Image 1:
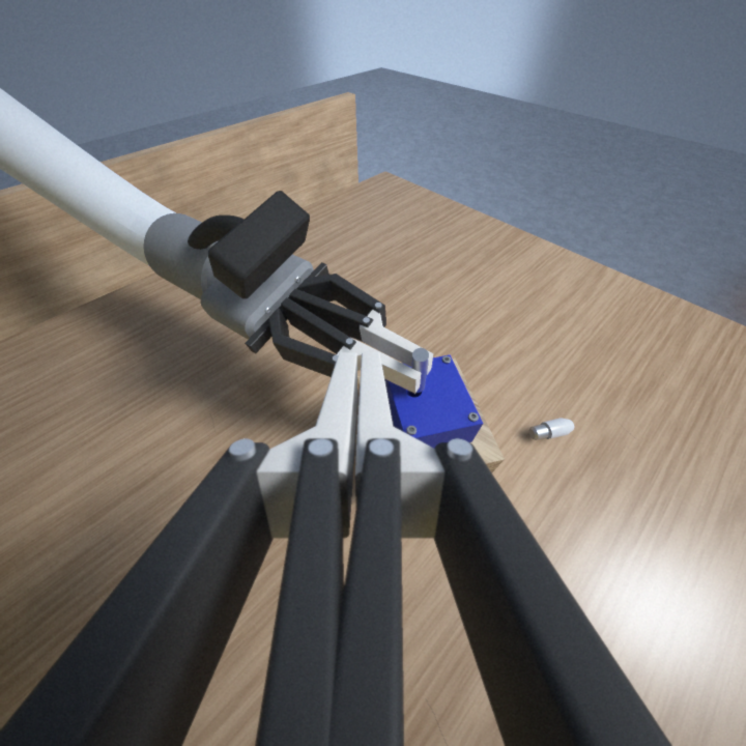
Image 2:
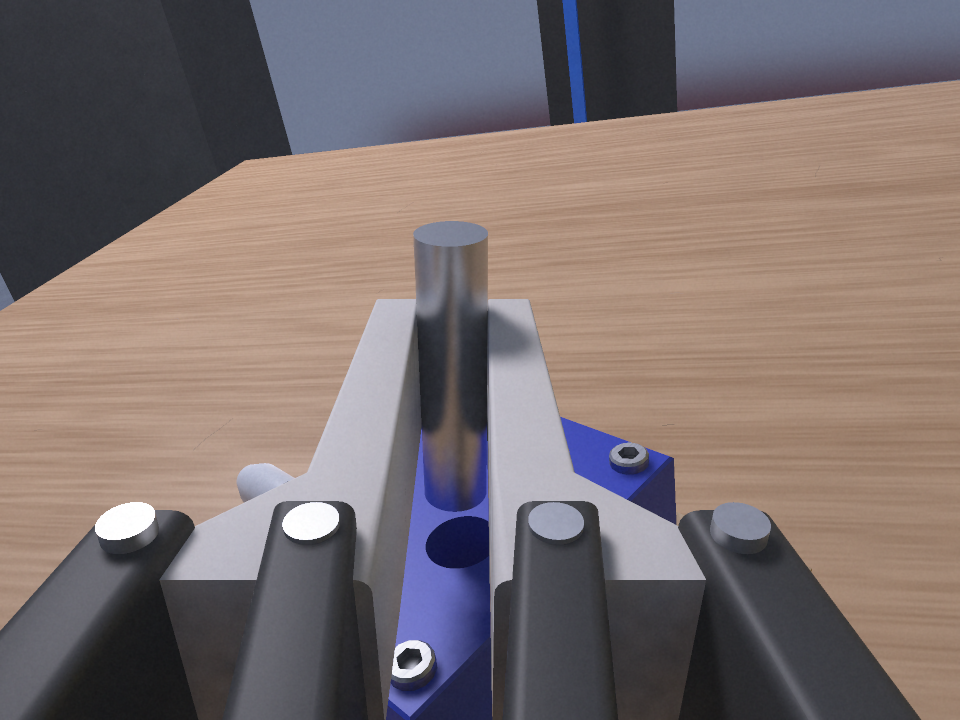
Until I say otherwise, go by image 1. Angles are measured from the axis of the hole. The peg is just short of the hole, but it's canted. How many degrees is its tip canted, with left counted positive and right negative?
-3°
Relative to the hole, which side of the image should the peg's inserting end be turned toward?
Left
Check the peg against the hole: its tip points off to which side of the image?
Right
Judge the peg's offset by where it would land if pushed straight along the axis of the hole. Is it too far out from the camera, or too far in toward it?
Too far in toward the camera, 1.2 mm.
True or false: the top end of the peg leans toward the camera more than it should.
True
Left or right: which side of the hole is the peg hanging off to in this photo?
right
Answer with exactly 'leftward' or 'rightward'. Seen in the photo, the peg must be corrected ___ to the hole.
leftward
